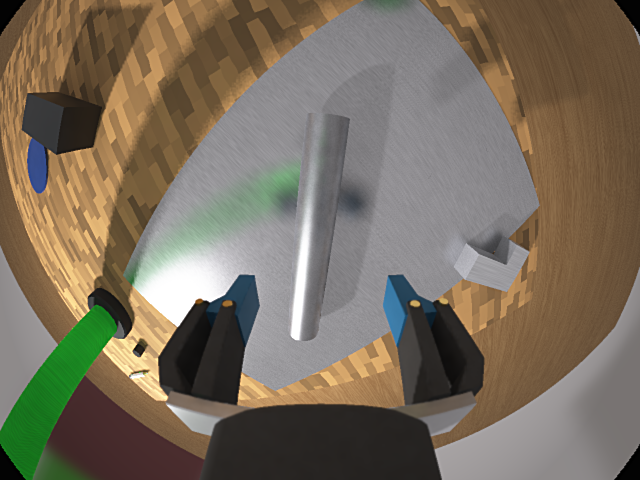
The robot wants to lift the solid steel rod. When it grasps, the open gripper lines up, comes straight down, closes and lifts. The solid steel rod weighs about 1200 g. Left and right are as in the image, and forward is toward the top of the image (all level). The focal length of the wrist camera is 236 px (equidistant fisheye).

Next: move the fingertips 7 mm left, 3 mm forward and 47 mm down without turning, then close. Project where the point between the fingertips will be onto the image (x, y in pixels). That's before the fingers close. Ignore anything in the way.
[311, 251]

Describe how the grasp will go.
The fingers miss it, and close on air.

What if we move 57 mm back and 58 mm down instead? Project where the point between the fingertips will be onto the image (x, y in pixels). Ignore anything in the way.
[321, 305]

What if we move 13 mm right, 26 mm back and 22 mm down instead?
[340, 304]
